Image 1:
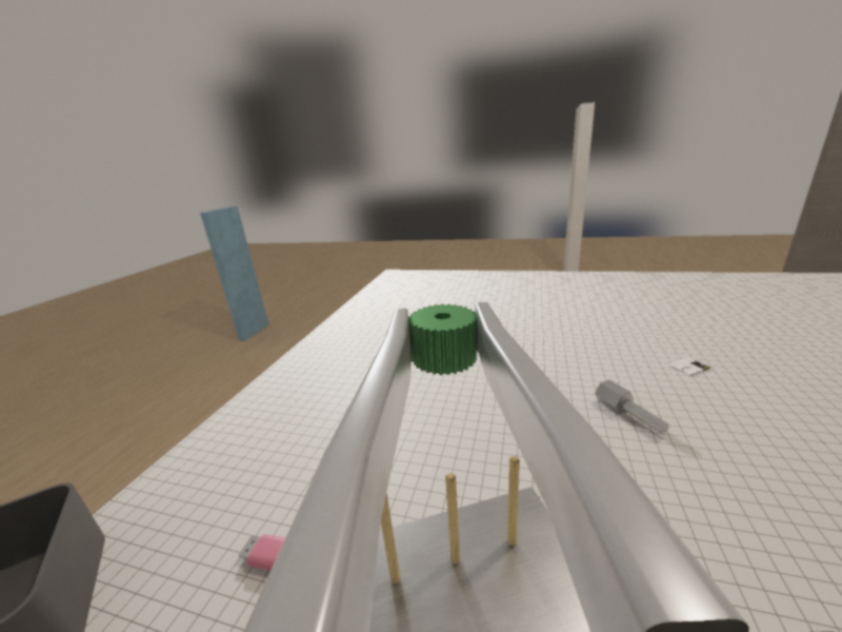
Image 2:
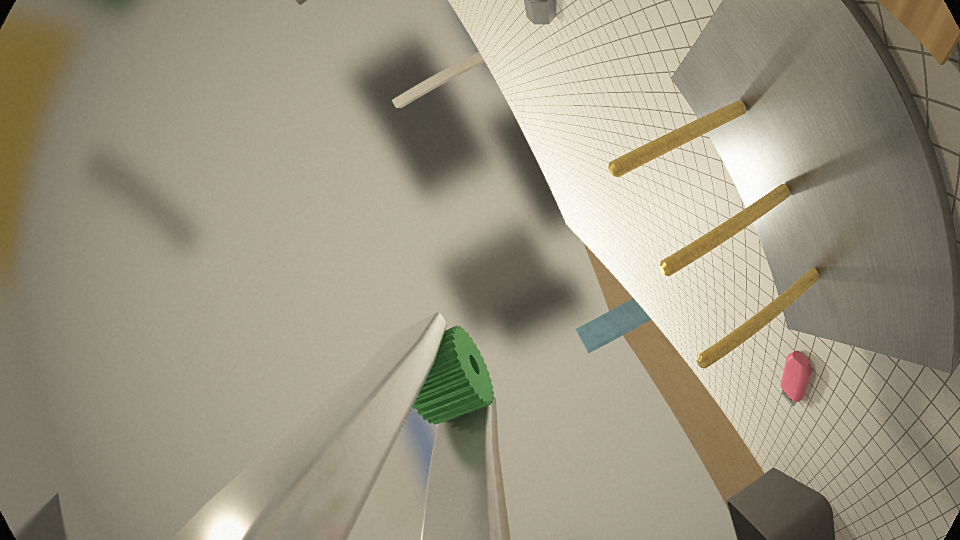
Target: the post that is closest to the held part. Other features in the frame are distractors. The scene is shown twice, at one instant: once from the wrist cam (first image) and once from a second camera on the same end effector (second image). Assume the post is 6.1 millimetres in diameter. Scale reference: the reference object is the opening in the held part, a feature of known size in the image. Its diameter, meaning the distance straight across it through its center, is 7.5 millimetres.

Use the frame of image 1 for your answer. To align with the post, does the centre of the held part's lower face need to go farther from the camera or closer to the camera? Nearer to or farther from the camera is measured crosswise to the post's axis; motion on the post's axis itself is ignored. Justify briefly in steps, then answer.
Image 1: leading end at (444, 358), post at (450, 475)
Image 2: leading end at (474, 364), post at (662, 270)
Let g be the gap along the axis, d the offset away from image 1's camera, and s the offset to the right in image 1
s ≈ 0.4 mm
In image 1 it looks 49.8 mm out along the axis: 0.68 g + 0.73 d = 49.8
In image 2 it looks 68.0 mm out along the axis: 0.94 g + 0.29 d - 0.15 s = 68.0
Solving: g = 72.1 mm, d = 1.1 mm
Final answer: Closer
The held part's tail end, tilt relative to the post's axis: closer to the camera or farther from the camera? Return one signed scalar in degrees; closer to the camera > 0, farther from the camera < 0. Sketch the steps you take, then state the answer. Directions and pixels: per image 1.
Leading end at (444, 358)
20 mm back along its center line: (442, 318)
If it were straight, that would be at (441, 318)
The difference has a component of 0.1 px farther from the camera
At about 0.93 px/mm, that's 0.1 / 0.93 = 0.1 mm
Its tail end leans asin(0.1 / 20) = 0° that way
Final answer: 0
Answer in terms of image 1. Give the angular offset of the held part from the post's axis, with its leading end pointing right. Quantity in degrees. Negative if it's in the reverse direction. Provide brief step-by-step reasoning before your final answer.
Leading end at (444, 358)
20 mm back along its center line: (442, 318)
If it were straight, that would be at (441, 318)
The difference has a component of 0.8 px right
At about 2.27 px/mm, that's 0.8 / 2.27 = 0.4 mm
Its tail end leans asin(0.4 / 20) = 1° that way, so its leading end points left
Final answer: -1
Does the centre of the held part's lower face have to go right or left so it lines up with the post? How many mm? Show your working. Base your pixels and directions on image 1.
Leading end at (444, 358), post at (450, 475)
Gap along the axis ≈ 71.8 mm
Pushed straight on, it lands at (451, 473)
Its miss has a component of 0.7 px right
Scale that way ≈ 1.86 px/mm
Offset = 0.7 / 1.86 = 0.4 mm
Final answer: 0.4 mm left
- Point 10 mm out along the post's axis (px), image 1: (449, 461)
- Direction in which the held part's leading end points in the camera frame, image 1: [0.06, 0.92, 0.40]
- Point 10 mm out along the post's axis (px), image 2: (638, 284)
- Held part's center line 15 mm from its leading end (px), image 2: (437, 380)
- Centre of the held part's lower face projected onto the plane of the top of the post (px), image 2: (660, 268)
